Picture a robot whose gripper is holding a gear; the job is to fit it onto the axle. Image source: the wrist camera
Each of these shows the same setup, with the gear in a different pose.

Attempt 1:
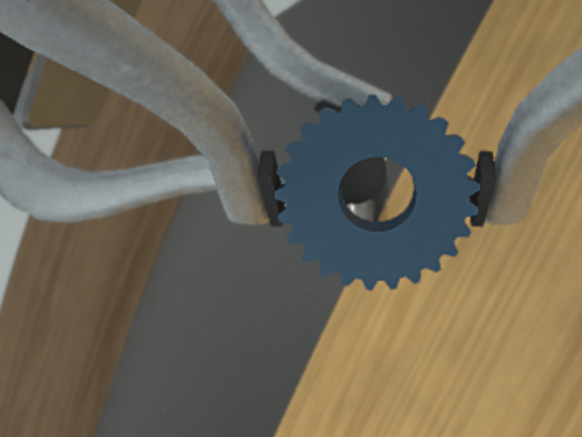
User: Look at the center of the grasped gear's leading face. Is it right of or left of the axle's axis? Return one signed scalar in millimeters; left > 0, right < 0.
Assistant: -4.3

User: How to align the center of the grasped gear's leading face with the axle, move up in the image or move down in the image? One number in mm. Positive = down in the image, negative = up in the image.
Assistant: -2.1

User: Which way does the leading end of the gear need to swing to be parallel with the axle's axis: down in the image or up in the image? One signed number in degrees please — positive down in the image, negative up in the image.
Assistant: 0

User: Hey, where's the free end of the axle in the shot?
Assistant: (352, 172)

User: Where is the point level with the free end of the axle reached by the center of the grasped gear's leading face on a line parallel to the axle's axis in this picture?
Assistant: (377, 184)

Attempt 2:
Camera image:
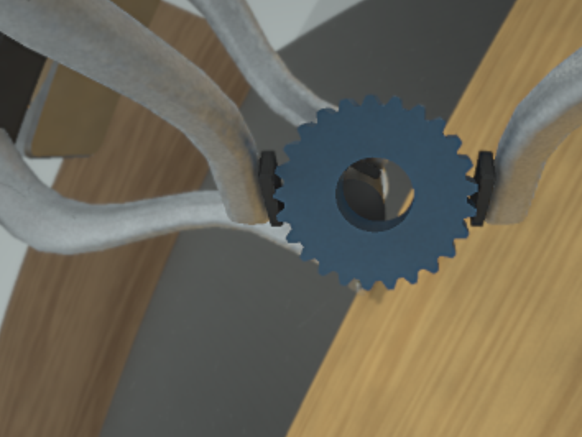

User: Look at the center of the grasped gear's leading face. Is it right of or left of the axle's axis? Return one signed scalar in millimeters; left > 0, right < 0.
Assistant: -4.6

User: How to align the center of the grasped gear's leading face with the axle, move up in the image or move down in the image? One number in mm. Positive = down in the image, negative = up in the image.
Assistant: 4.6

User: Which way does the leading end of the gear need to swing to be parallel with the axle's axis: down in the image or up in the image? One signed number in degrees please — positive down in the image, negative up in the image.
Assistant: 3

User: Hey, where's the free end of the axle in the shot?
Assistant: (351, 212)

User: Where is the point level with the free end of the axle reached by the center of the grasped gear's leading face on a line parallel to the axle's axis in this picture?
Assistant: (378, 186)

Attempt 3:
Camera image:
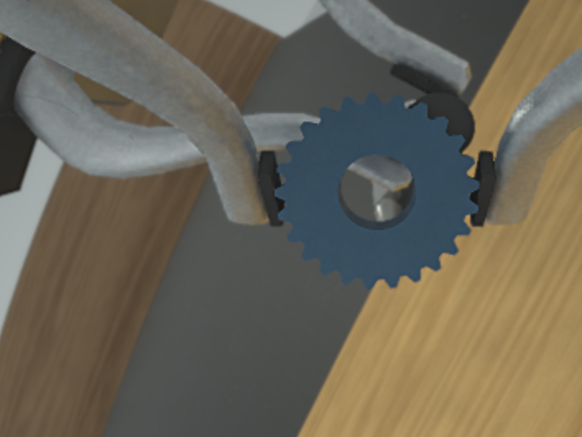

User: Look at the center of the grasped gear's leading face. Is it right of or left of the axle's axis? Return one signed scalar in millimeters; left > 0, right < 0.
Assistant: 10.2

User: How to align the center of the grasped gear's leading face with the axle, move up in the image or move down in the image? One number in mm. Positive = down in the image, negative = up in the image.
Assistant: -10.6

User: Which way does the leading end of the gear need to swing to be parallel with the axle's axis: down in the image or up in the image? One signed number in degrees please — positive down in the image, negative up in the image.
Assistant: 1

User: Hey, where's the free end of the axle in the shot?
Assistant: (440, 126)

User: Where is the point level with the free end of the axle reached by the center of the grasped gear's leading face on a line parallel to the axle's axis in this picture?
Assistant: (377, 186)

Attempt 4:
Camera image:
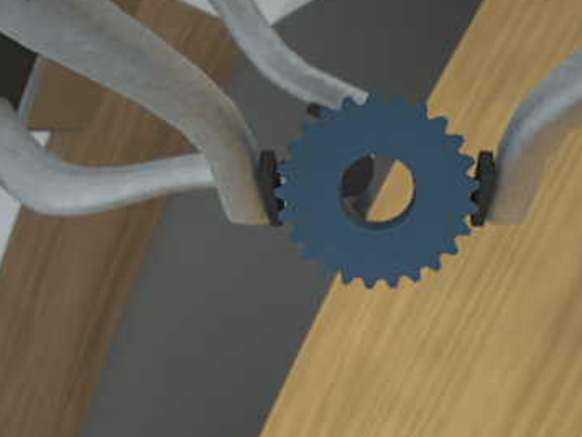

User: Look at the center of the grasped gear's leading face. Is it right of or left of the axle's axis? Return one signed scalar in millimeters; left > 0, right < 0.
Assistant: -6.0

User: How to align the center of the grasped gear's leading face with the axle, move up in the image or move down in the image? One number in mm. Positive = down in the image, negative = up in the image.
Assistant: -2.3

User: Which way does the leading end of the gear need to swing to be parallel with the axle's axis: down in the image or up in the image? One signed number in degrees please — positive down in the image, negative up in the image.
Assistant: 0

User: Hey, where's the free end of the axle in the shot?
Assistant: (342, 168)

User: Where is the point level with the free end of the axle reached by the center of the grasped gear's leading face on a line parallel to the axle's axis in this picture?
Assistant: (375, 180)

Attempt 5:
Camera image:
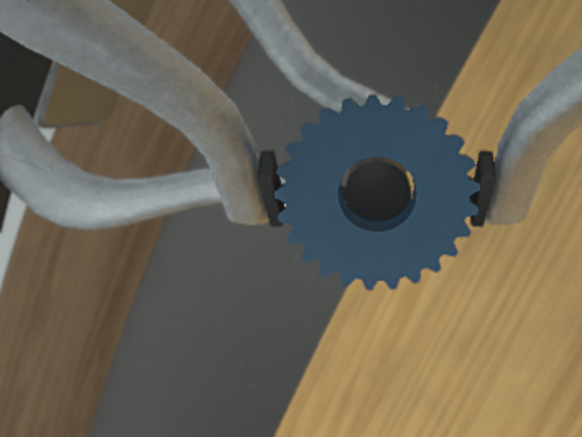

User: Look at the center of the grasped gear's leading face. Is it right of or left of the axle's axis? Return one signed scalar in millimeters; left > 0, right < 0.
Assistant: 0.2

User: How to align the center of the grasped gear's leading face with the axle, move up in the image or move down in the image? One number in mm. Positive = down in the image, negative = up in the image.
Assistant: 2.1

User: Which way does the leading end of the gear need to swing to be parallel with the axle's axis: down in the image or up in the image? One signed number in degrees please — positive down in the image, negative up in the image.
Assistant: -2

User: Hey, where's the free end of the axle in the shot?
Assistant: (378, 193)

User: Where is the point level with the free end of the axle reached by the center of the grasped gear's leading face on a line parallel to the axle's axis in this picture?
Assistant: (377, 181)

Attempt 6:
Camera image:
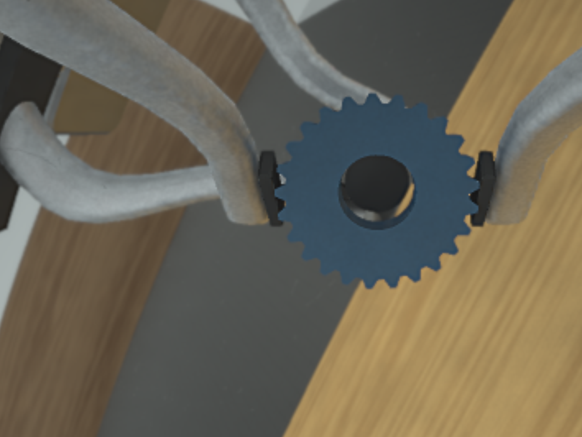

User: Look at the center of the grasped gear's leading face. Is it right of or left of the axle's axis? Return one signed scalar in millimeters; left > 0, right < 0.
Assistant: 0.0

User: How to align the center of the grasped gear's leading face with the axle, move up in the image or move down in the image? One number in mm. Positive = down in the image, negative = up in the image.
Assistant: 0.0

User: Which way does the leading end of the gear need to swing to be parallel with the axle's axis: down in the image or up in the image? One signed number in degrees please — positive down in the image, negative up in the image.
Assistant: 0

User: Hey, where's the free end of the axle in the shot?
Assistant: (377, 181)

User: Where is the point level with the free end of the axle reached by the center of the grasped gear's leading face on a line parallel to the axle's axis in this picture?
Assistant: (377, 181)

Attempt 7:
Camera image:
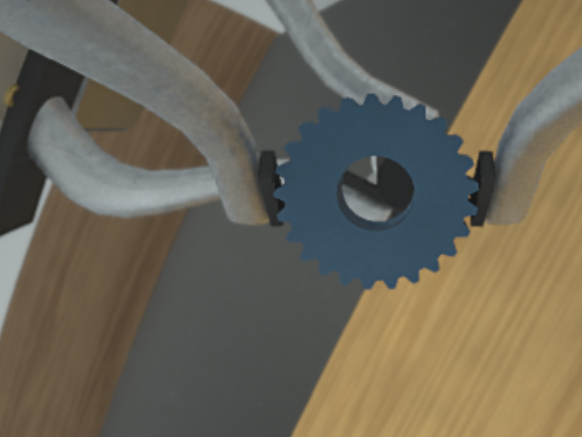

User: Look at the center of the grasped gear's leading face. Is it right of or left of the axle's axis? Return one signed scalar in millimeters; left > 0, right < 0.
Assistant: 5.5

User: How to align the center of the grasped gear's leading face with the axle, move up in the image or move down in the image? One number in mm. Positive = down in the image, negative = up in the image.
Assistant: 0.1

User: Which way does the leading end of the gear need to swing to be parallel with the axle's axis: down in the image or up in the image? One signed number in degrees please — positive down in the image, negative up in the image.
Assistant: 1

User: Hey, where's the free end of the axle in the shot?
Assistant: (407, 180)

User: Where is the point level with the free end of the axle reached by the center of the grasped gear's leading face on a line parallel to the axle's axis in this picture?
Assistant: (377, 179)

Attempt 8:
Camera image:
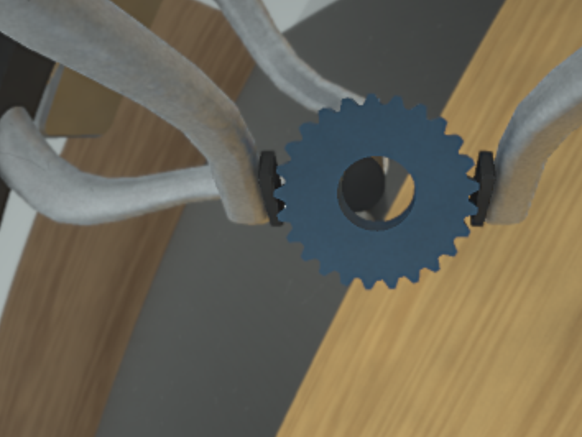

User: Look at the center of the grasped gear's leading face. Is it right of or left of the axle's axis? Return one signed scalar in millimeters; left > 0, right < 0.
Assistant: -4.3

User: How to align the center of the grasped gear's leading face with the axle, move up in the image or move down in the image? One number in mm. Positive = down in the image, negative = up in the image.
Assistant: 0.5

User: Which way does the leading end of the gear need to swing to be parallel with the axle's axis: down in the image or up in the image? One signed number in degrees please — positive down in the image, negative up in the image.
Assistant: 1

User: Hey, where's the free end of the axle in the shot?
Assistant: (353, 182)

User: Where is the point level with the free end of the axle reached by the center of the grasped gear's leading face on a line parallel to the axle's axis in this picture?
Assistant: (377, 180)
